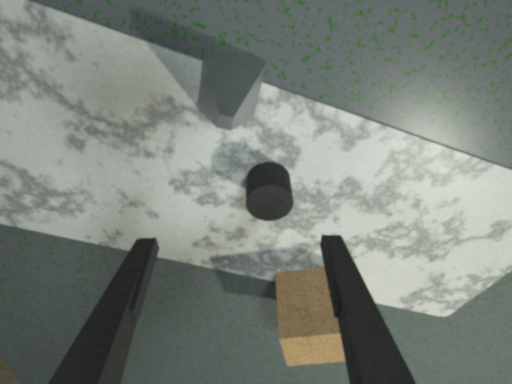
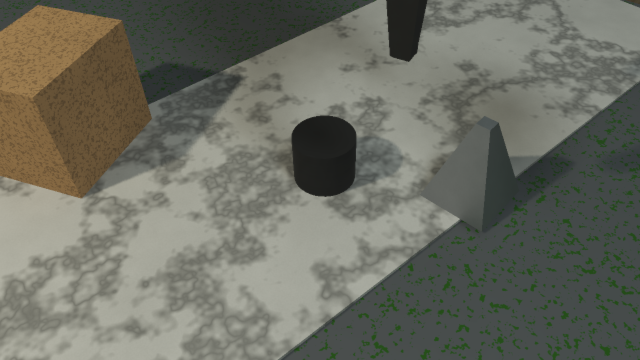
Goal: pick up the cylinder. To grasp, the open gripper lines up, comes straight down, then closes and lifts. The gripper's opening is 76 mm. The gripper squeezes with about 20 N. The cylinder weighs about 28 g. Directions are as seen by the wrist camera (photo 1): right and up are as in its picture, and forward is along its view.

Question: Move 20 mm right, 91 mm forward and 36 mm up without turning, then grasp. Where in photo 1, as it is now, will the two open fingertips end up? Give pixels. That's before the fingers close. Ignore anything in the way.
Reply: (221, 175) and (323, 173)

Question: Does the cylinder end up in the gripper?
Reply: No

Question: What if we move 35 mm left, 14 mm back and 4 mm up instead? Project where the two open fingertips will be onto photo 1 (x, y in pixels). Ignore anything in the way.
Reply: (64, 237) and (243, 234)

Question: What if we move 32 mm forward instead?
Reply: (175, 233) and (309, 231)

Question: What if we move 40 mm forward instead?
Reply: (178, 231) and (307, 229)

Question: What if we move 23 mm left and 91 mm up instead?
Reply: (108, 48) and (271, 44)
